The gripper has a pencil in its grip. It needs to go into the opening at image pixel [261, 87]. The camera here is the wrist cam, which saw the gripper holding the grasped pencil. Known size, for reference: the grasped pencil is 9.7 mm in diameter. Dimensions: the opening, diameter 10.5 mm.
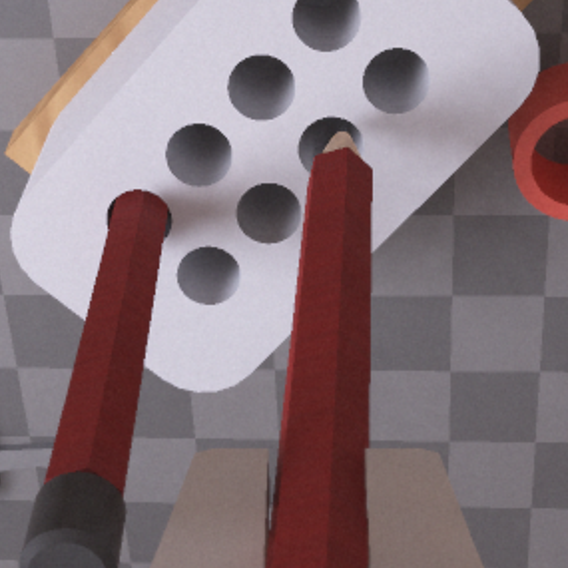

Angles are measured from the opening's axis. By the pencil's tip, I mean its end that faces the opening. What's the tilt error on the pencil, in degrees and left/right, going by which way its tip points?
5° right

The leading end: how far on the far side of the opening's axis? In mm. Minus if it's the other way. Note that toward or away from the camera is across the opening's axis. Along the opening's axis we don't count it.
7.2

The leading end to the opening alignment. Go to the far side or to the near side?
Near side

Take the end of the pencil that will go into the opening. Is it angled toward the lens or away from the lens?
Toward the lens

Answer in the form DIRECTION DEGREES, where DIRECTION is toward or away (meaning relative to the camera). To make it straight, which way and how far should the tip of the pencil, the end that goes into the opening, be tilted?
away 4
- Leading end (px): (342, 129)
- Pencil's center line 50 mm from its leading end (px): (333, 284)
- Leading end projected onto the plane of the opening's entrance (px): (341, 124)
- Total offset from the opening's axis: 13.8 mm
